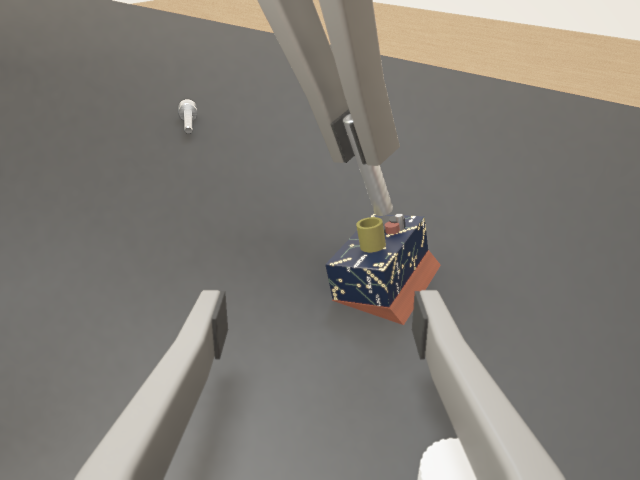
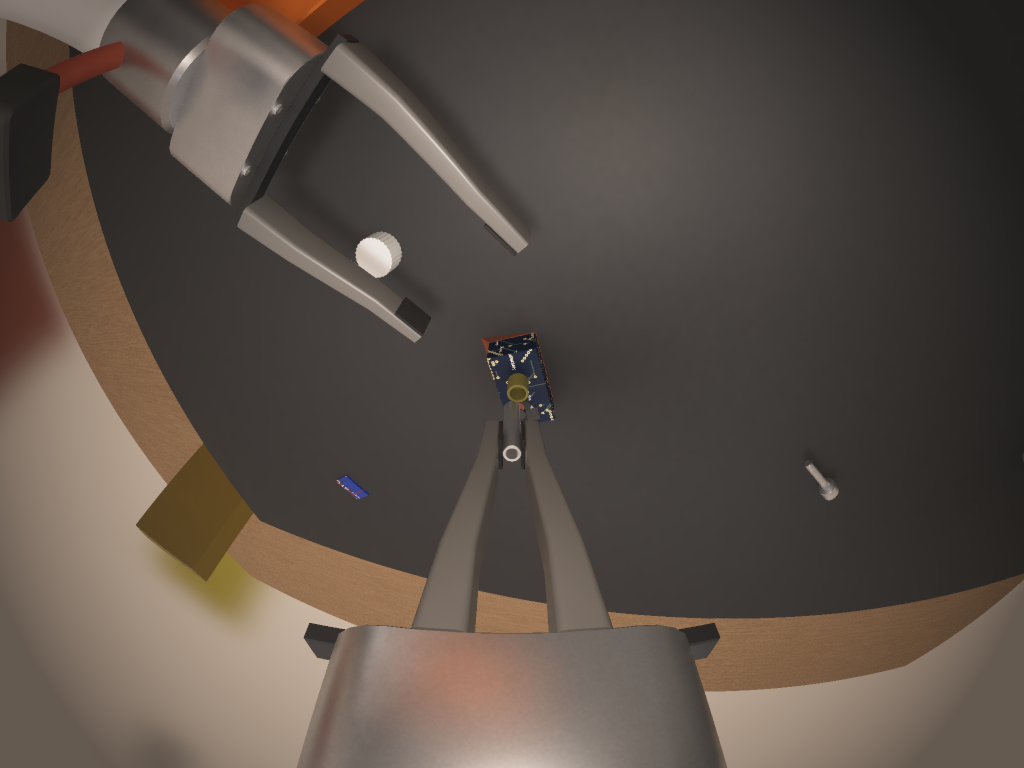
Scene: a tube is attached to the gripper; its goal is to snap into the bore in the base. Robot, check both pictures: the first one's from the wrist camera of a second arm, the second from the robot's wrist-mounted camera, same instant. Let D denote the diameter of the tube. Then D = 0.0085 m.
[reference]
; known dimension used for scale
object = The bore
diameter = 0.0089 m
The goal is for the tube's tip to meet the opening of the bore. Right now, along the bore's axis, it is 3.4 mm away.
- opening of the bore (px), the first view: [369, 222]
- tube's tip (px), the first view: [383, 210]
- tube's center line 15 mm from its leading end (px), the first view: [374, 181]
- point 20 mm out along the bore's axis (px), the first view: [362, 180]
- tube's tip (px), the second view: [512, 408]
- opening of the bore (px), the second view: [517, 393]
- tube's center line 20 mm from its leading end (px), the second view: [512, 425]
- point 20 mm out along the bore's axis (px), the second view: [517, 416]
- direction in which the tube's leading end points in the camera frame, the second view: [0.00, -0.39, 0.92]
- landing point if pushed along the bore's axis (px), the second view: [512, 404]
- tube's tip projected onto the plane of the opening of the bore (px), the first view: [384, 217]

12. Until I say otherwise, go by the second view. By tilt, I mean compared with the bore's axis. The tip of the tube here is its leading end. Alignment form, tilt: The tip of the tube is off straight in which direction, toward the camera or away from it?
The tip is off straight by 11° away from the camera.

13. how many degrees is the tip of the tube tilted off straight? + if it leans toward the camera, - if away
-11°

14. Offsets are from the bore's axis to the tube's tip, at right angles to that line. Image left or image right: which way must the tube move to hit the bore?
Image right

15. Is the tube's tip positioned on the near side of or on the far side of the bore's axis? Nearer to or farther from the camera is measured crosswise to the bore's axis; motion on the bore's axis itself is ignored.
far side

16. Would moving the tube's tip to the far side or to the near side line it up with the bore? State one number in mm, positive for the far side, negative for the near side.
-7.3

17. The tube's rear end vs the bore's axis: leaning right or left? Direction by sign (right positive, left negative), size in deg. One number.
1

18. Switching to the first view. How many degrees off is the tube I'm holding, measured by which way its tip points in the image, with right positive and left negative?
8°

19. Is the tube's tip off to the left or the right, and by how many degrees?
The right, 8°
